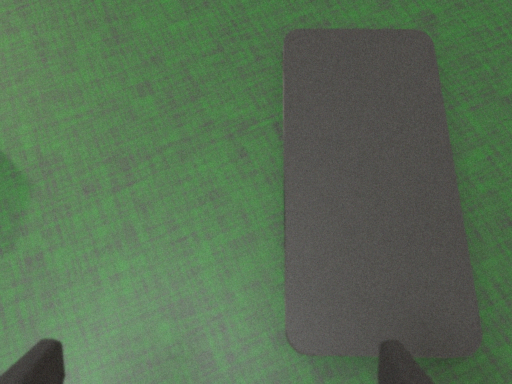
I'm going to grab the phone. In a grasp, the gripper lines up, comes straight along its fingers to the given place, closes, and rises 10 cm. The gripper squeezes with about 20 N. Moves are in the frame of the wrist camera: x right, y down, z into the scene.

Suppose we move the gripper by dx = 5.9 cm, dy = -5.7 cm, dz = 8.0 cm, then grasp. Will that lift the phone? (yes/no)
yes

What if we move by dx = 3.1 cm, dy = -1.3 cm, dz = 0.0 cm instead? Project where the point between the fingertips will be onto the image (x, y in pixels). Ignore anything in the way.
[337, 313]

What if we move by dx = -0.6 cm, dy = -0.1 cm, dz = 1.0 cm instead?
[202, 345]
